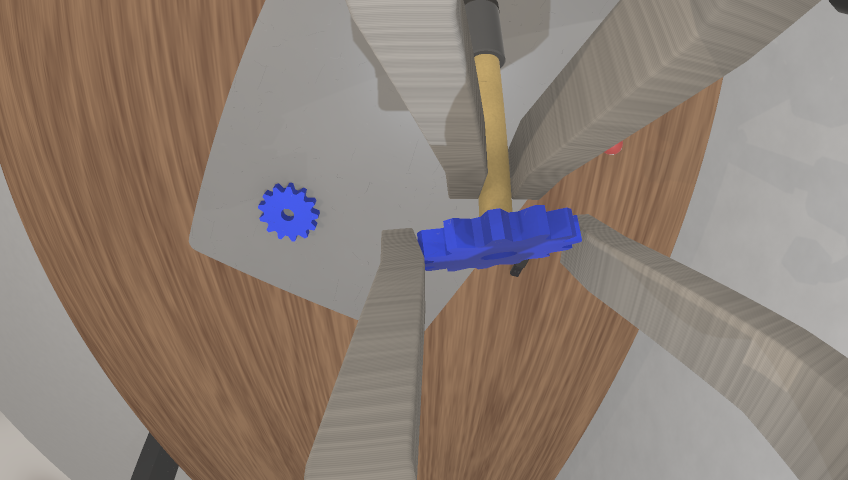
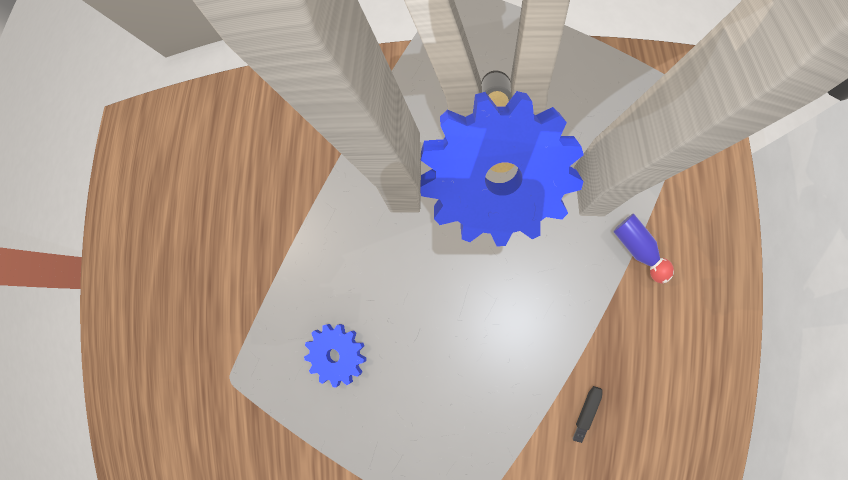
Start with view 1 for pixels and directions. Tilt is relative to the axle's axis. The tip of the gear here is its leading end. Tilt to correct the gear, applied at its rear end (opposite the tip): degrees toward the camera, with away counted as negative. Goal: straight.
2°

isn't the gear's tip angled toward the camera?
yes

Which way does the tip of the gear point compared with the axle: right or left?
Left

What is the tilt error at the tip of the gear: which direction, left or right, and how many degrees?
Left, 7°

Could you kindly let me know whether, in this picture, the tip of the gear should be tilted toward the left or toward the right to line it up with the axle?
The tip should be tilted toward the right.

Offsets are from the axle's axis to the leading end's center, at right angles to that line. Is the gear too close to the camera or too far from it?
Too far

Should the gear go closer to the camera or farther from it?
Closer

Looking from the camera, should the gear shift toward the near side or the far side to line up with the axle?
Near side
